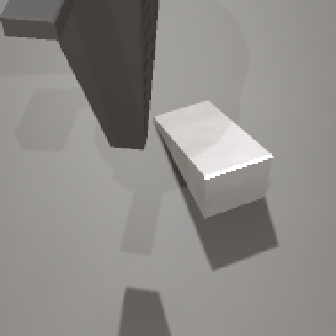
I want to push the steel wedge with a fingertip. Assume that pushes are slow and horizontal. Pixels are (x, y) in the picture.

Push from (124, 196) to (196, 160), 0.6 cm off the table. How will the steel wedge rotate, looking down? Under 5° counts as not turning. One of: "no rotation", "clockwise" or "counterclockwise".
clockwise

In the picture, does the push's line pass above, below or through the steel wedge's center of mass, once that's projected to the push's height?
Above it

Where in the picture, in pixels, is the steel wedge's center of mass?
(214, 156)

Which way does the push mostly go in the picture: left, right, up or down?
right
